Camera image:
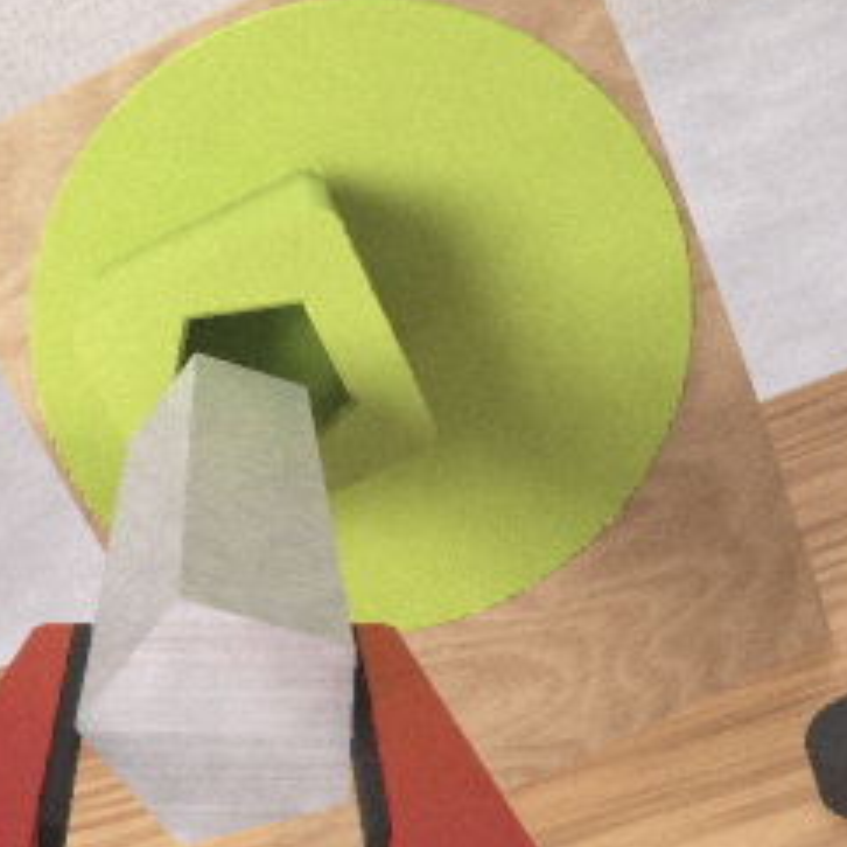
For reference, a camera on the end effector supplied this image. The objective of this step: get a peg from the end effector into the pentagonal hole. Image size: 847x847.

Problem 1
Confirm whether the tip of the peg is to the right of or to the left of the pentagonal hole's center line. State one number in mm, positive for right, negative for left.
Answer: -5
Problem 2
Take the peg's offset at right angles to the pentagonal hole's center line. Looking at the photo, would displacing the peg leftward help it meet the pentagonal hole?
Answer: No
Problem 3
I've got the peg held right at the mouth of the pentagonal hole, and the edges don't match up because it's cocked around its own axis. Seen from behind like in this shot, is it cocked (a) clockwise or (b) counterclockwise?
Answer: a
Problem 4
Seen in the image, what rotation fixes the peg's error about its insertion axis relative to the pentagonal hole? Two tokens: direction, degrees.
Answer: anticlockwise 26
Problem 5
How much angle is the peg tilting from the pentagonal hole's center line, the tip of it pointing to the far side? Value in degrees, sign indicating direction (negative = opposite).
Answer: 2
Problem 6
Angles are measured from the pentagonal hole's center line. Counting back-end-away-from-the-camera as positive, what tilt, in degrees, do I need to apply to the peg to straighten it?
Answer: 2 degrees
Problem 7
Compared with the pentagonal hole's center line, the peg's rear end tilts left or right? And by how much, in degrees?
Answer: 0 deg
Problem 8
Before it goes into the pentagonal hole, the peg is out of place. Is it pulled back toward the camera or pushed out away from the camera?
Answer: Pushed out
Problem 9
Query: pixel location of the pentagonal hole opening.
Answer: (257, 386)
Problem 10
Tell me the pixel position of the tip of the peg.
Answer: (226, 442)
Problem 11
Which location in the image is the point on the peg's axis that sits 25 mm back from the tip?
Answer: (226, 502)
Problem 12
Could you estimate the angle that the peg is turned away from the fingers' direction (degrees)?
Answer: 2
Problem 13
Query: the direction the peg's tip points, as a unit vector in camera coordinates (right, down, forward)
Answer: [0.01, -0.33, 0.94]
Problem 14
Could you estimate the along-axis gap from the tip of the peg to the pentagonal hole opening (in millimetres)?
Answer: 9
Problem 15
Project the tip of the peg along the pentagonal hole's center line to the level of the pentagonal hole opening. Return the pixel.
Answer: (225, 421)
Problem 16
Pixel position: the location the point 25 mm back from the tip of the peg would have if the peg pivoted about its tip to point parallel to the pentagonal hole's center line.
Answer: (228, 508)
